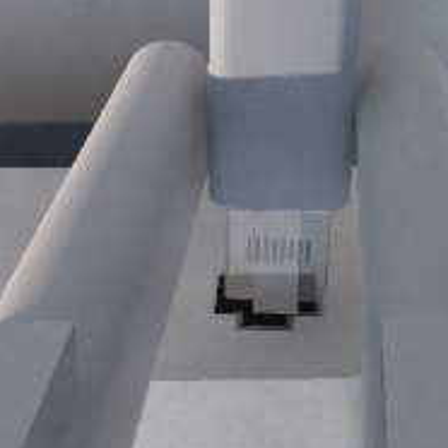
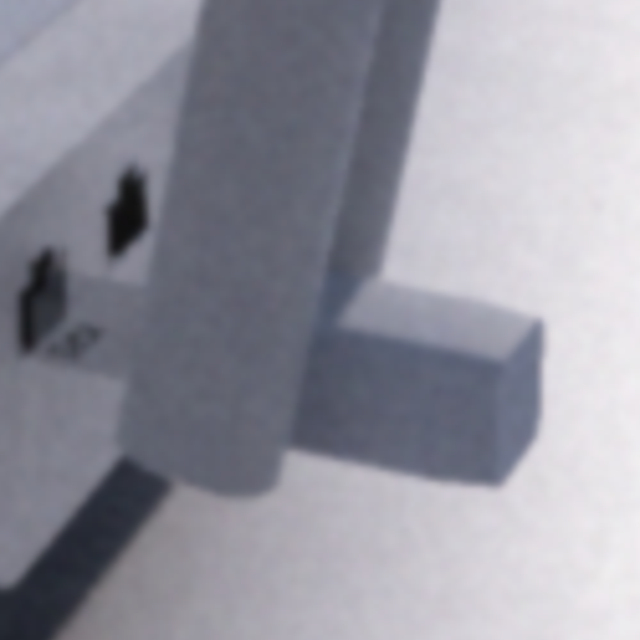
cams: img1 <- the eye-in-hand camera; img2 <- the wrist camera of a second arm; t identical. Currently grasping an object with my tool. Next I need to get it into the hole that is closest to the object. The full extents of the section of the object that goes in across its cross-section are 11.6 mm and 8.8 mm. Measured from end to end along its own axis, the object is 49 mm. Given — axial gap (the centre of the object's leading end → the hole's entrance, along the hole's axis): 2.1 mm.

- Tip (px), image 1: (276, 283)
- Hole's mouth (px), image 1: (266, 293)
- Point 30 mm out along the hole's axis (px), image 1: (254, 78)
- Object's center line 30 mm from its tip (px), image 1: (285, 59)
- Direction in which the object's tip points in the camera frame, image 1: [-0.05, 0.90, 0.43]
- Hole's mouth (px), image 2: (43, 305)
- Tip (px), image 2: (57, 307)
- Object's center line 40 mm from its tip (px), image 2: (427, 383)
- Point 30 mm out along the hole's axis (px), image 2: (322, 343)
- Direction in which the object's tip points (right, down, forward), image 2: [-0.91, -0.09, 0.40]
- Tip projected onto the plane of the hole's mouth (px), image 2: (38, 304)
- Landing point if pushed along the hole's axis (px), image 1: (277, 296)

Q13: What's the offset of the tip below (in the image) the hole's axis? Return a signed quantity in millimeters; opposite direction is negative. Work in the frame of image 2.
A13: 0.0

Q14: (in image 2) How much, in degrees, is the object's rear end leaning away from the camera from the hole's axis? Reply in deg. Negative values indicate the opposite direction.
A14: -3

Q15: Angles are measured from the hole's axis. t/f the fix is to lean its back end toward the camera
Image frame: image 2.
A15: false

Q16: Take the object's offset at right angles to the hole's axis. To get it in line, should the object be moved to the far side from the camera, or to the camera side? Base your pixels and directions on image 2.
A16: To the far side from the camera, 1.5 mm.

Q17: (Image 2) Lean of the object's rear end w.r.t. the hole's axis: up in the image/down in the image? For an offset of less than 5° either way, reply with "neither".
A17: neither

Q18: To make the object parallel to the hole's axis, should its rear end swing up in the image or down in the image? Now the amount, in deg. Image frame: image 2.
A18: Up, 3°
